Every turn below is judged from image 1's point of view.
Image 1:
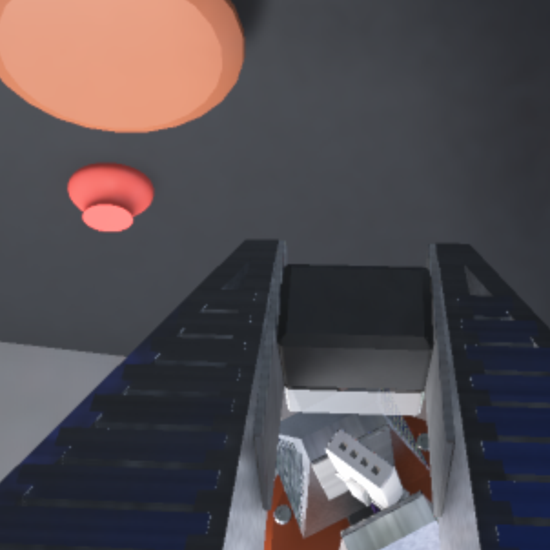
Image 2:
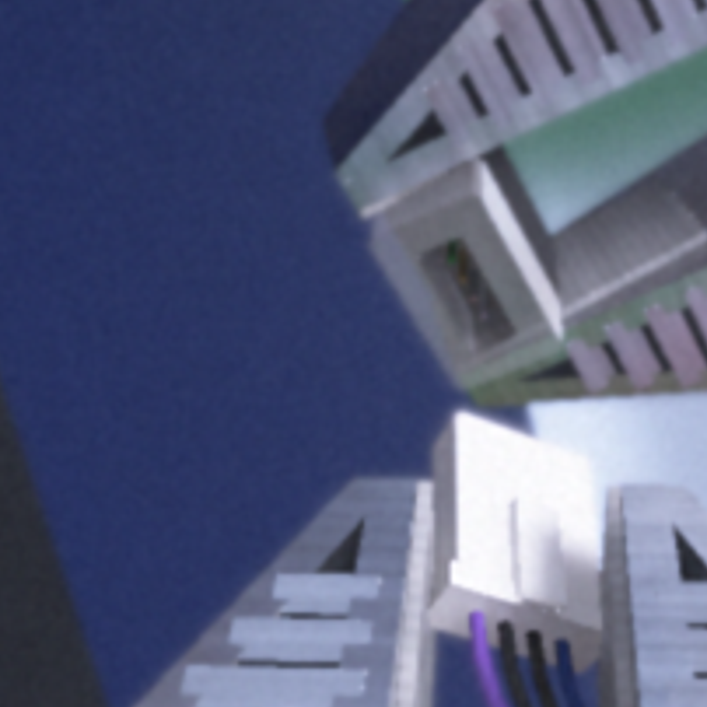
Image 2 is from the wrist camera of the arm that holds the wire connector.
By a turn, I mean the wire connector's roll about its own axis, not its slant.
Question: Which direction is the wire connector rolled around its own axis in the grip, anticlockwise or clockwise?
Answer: anticlockwise

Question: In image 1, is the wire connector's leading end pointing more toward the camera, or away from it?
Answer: toward
